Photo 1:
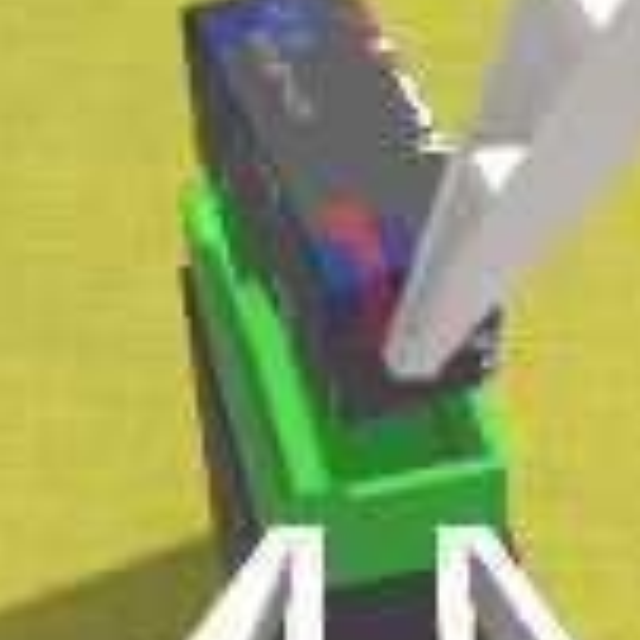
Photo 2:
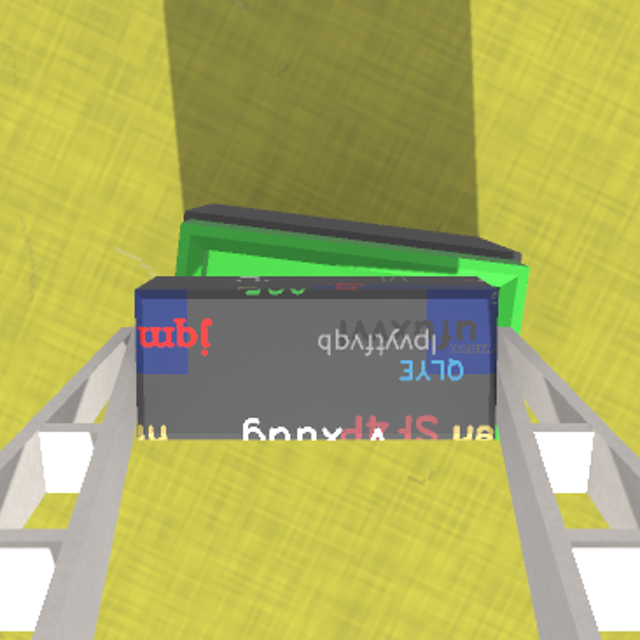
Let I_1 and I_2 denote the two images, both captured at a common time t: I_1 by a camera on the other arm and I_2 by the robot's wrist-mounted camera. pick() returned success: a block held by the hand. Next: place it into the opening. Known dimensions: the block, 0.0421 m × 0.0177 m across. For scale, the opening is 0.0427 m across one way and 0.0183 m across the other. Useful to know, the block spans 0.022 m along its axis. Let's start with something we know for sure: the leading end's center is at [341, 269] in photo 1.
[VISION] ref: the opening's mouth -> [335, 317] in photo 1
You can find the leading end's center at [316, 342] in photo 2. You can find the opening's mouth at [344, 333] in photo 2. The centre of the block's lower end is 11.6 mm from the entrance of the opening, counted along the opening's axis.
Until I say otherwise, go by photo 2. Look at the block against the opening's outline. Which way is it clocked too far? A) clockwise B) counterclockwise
B
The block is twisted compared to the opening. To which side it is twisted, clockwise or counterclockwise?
Counterclockwise
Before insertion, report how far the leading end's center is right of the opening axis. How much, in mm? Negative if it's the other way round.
-4
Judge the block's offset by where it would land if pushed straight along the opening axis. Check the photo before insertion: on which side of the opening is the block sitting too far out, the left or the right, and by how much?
The left, 4 mm
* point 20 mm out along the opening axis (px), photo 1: [327, 185]
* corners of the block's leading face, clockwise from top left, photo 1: [208, 163], [345, 124], [485, 383], [337, 428]
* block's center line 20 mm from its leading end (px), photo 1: [333, 127]
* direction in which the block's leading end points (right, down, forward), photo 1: [0.03, 0.59, 0.81]
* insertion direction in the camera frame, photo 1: [0.03, 0.59, 0.81]
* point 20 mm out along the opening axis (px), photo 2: [347, 352]
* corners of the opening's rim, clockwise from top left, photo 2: [202, 250], [502, 288], [483, 414], [188, 377]
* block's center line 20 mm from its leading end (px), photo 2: [316, 364]
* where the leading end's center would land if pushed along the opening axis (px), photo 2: [316, 331]
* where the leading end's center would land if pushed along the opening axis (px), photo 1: [345, 343]
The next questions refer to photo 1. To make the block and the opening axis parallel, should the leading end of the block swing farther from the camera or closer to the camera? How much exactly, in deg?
0°
